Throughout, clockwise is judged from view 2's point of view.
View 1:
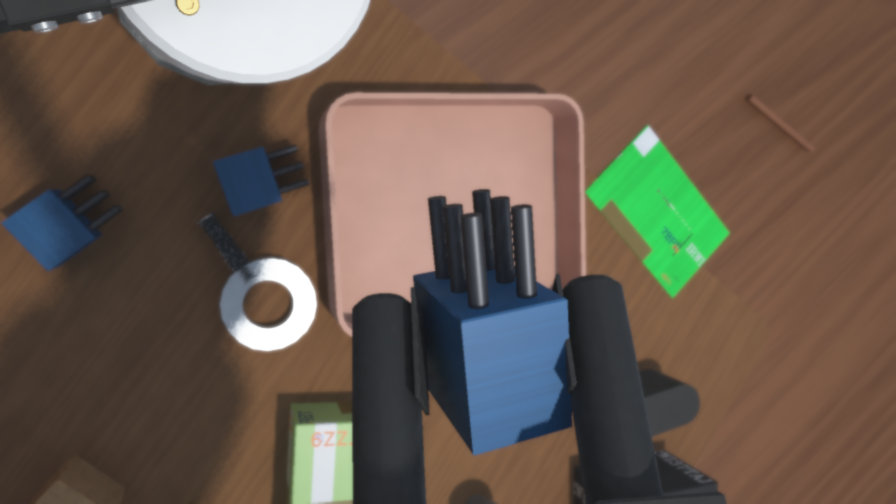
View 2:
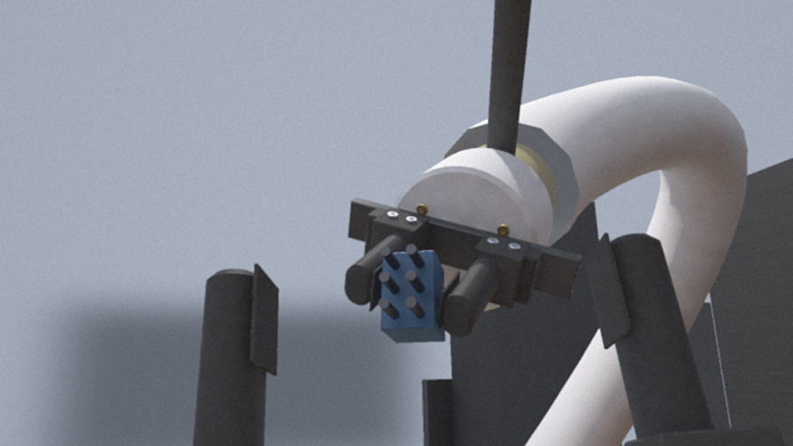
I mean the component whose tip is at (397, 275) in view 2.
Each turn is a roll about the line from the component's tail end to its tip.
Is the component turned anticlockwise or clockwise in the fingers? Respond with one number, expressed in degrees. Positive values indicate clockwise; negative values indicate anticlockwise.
-20
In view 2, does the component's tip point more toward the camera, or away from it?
toward
